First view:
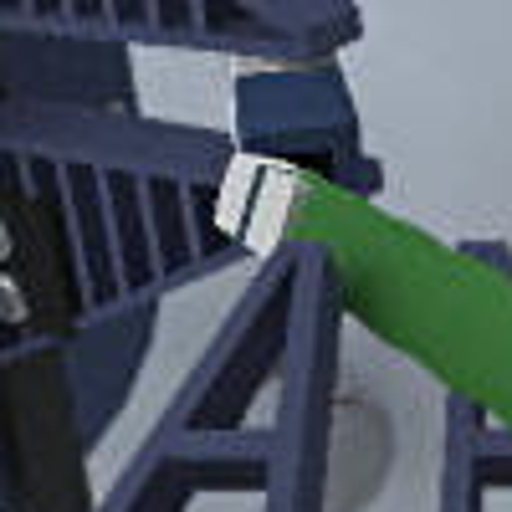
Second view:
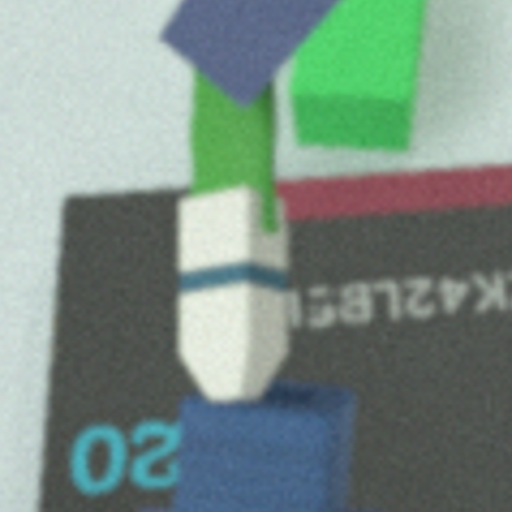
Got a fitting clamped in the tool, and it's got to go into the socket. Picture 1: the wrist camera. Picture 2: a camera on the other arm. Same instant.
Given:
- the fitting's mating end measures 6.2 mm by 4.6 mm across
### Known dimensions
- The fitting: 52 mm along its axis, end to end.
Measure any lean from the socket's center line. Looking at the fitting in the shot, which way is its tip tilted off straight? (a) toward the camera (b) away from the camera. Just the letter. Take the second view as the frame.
a
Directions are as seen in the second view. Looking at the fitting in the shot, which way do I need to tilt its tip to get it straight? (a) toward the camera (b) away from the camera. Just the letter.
b
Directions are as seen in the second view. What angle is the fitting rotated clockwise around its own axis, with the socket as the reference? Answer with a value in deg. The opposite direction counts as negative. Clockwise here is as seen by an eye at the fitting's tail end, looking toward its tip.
24
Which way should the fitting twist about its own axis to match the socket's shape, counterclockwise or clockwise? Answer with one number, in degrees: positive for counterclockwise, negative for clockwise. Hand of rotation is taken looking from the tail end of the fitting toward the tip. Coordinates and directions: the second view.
24
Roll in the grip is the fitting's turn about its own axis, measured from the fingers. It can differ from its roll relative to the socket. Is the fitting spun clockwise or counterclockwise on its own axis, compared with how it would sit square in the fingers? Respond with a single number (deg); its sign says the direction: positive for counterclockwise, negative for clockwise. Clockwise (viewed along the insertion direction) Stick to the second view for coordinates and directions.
-22
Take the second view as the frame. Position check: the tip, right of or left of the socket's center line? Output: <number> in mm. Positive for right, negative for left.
-2.8
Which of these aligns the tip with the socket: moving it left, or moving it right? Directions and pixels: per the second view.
Right
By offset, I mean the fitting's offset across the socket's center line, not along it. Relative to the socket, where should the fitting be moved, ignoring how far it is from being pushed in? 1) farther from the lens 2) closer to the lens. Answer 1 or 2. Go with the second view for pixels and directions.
1
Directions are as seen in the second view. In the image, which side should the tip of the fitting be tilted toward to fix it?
Left
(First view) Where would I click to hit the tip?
(235,182)
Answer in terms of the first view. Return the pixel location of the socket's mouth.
(306,185)
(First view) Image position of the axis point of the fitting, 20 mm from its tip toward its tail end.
(337,245)
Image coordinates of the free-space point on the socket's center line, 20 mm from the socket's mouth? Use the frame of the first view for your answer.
(335,302)
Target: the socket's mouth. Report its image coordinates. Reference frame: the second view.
(272,393)
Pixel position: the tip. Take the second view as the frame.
(233,398)
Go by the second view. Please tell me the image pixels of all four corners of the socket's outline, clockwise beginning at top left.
(221,395), (239,381), (320,390), (307,405)
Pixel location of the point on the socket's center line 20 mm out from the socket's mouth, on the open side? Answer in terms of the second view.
(290,136)
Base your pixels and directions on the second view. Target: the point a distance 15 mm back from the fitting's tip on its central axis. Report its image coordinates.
(233,201)
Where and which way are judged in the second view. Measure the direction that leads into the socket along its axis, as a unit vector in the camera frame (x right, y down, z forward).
[-0.09, 0.98, 0.16]
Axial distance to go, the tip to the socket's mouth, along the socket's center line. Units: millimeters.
0.8 mm
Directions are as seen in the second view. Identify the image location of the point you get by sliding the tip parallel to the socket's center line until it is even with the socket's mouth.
(233,408)
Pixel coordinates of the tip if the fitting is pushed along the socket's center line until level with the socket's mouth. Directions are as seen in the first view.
(234,178)
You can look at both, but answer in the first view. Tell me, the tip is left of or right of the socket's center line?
Left
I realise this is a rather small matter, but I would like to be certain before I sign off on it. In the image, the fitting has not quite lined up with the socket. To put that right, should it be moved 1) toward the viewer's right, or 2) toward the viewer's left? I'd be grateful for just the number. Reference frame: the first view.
1
